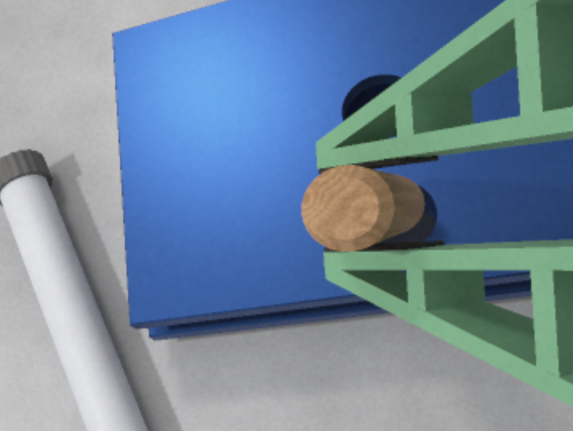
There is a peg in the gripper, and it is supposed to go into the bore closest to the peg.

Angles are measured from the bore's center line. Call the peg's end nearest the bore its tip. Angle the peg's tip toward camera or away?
toward
